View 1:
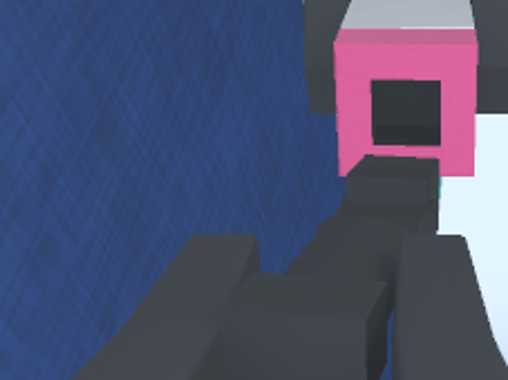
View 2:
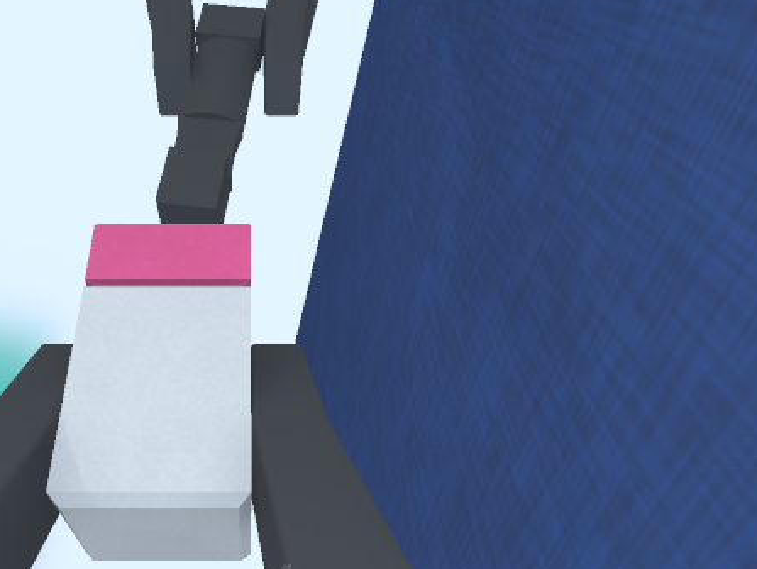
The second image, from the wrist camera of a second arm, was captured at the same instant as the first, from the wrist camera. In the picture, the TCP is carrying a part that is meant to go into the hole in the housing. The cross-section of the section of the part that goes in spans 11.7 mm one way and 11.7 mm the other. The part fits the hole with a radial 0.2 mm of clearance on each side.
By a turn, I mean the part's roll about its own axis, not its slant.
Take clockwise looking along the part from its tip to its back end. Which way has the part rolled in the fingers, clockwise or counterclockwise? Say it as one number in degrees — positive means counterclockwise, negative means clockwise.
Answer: 1
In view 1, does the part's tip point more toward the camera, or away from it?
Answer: away
